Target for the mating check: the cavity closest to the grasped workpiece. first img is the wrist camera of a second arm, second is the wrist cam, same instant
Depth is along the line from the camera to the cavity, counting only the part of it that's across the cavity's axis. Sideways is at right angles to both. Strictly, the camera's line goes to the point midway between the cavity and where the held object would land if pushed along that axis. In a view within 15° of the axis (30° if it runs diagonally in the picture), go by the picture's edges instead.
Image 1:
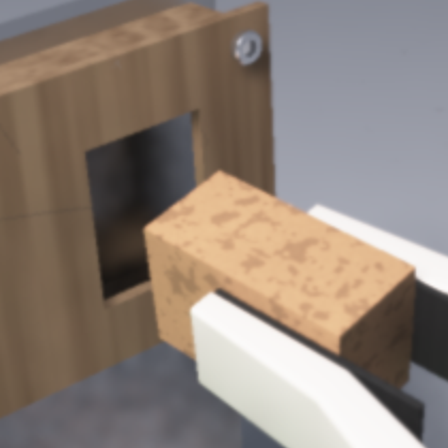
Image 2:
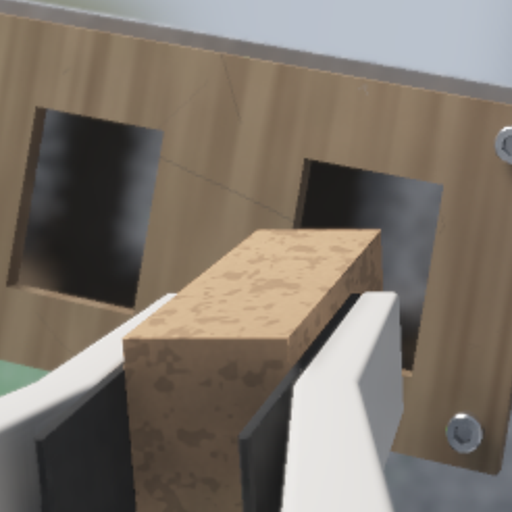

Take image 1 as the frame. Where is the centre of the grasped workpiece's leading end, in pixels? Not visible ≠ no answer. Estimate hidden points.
(188, 255)
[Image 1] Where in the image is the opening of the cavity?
(151, 210)
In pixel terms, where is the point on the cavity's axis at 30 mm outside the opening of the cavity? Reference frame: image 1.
(273, 278)
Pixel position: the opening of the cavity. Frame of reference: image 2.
(357, 266)
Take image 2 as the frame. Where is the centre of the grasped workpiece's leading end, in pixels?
(323, 311)
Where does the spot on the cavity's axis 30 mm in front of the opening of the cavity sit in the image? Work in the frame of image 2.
(247, 311)
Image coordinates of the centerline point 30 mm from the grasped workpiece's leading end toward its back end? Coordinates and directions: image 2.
(235, 418)
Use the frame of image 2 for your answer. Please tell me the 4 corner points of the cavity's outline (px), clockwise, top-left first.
(304, 158), (443, 184), (411, 377), (272, 346)
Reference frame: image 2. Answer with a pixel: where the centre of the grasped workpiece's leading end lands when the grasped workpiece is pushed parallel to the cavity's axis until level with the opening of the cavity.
(352, 297)
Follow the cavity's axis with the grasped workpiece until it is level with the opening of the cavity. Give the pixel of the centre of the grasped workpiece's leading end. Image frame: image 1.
(154, 235)
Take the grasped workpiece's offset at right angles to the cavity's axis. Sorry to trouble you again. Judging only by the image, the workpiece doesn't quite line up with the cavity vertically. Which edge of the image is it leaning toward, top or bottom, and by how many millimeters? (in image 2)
Bottom, 4 mm
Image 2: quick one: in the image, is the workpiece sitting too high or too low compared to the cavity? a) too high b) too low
b
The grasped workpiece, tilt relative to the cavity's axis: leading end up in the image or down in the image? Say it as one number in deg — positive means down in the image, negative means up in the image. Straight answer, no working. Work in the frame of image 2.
-12
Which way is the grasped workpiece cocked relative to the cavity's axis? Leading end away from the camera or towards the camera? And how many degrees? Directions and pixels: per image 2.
Away, 4 deg
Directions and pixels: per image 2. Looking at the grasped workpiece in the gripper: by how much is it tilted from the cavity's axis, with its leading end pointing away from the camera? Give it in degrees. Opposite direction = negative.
4
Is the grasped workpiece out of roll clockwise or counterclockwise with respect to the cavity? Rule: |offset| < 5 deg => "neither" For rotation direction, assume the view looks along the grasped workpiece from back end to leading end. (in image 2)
Counterclockwise
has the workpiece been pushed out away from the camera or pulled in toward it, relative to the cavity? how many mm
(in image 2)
pushed out away from the camera, 3 mm
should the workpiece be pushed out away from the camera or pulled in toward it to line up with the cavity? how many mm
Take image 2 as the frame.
pulled in toward the camera, 3 mm
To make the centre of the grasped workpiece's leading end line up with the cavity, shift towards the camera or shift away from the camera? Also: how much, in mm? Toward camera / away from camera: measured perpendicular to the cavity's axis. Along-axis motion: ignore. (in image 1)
Towards, 3 mm
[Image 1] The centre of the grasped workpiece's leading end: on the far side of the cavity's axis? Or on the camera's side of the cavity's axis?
Far side
